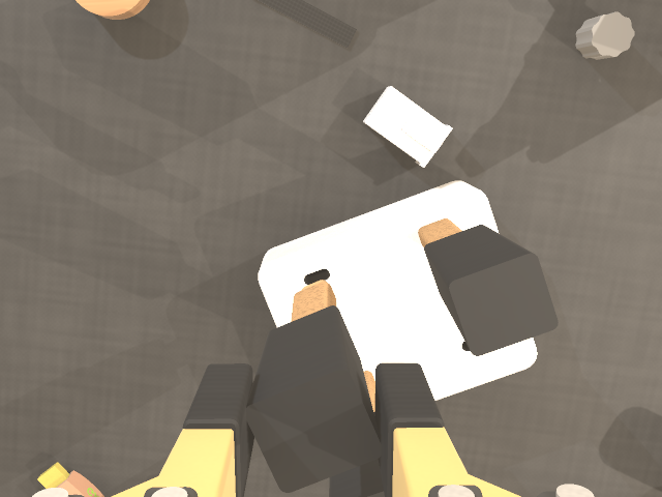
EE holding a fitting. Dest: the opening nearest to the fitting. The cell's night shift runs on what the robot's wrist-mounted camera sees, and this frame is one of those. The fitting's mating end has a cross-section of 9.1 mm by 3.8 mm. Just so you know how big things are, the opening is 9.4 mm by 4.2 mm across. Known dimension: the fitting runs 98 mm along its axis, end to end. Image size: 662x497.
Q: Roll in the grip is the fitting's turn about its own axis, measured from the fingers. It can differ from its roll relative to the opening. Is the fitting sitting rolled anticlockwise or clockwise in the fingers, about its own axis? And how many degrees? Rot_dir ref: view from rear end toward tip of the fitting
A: Anticlockwise, 22.7 deg
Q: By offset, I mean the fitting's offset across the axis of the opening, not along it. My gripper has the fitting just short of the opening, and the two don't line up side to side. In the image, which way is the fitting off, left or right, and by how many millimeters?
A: Left, 0.7 mm
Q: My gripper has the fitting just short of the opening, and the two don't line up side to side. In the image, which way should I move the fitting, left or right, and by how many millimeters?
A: Right, 0.7 mm
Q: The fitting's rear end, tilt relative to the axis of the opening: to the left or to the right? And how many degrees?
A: 0.0 deg
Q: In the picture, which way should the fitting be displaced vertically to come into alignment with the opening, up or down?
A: Down
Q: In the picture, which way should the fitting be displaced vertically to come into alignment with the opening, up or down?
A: Down
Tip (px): (314, 288)
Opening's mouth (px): (316, 277)
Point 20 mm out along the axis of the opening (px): (317, 292)
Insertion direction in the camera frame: [-0.01, -0.20, 0.98]
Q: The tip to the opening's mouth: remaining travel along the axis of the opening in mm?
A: Unclear from nearly end-on: about 9 to 34 mm. A look from the side would help.
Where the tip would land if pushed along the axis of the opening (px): (314, 274)
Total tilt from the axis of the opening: 0.0 deg
